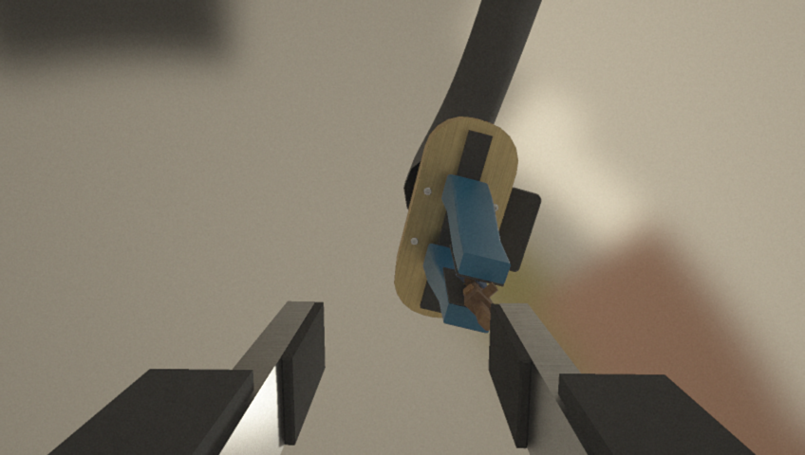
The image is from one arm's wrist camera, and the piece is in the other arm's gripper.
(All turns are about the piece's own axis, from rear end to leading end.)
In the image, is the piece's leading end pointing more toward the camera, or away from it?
toward

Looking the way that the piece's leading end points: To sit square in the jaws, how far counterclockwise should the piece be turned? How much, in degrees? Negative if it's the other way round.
-32

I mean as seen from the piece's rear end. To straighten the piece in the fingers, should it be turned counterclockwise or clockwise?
clockwise
